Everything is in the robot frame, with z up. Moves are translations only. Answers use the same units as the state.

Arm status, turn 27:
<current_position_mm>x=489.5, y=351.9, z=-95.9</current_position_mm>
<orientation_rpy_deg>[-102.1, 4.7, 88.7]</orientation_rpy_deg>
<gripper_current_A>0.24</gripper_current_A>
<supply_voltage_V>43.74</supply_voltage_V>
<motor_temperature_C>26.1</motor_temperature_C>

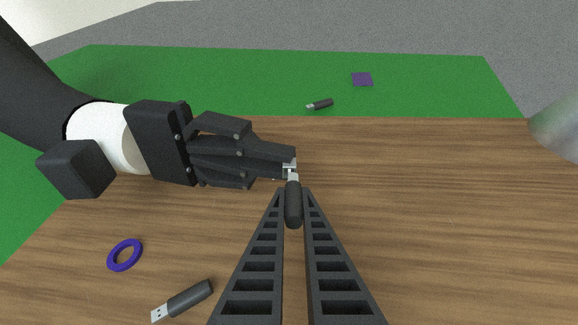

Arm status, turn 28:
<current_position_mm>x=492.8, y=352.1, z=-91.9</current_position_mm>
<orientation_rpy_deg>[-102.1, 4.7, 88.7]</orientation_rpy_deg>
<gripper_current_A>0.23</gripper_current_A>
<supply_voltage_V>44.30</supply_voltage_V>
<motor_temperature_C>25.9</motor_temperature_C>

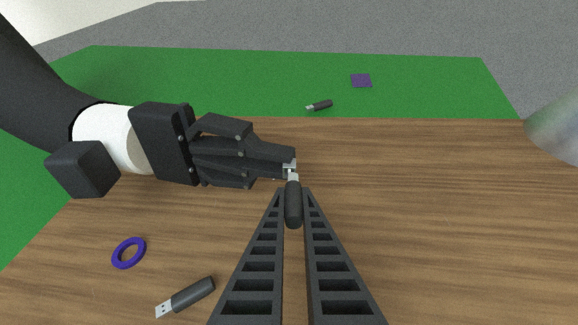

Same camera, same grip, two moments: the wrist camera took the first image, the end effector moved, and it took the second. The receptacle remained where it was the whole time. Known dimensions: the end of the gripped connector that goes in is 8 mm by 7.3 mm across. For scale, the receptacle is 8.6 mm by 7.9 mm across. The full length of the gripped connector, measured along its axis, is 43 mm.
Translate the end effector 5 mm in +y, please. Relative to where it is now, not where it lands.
x=0.0, y=5.0, z=0.0
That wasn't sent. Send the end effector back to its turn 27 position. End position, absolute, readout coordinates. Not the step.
x=489.5, y=351.9, z=-95.9
